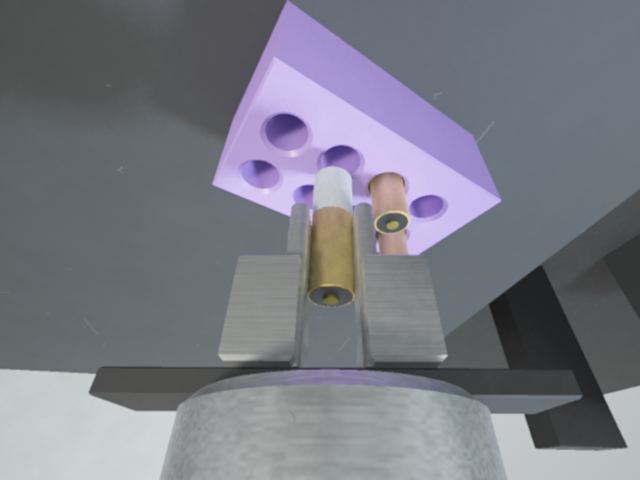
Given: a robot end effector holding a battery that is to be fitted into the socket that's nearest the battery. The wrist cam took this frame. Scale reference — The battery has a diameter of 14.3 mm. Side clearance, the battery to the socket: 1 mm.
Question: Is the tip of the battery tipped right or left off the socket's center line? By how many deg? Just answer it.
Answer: right, 1°

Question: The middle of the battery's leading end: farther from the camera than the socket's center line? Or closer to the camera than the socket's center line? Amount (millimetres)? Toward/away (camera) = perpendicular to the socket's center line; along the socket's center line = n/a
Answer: closer, 0.2 mm
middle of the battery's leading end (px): [332, 180]
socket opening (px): [340, 164]
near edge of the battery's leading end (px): [332, 165]
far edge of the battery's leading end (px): [333, 193]
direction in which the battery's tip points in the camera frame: [0.02, -0.80, 0.60]
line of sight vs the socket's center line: 40°
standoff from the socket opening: 9.6 mm
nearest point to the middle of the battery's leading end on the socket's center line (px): [341, 180]
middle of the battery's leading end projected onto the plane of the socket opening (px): [332, 164]
